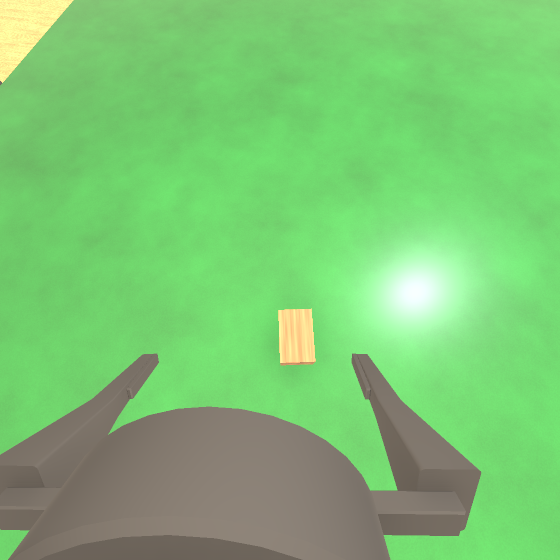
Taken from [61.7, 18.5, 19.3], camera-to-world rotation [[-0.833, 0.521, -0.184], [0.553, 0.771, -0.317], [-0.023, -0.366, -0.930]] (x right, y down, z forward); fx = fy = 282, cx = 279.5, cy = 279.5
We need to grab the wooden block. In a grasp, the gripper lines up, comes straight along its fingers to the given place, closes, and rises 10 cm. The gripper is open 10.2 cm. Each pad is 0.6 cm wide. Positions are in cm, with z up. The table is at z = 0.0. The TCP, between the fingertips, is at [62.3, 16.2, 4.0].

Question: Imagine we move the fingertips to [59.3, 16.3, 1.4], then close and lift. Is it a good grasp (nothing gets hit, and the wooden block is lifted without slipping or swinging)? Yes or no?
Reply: Yes

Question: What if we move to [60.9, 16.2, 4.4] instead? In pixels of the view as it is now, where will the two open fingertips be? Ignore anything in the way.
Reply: [178, 342] and [373, 341]

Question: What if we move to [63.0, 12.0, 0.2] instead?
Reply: [147, 317] and [293, 317]
